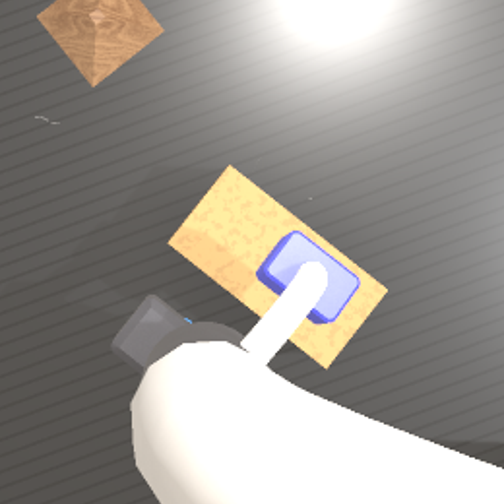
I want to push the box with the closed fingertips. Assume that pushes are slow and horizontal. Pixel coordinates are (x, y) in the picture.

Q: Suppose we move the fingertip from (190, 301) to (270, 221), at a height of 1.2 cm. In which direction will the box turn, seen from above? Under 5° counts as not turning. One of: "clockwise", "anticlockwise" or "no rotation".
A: clockwise
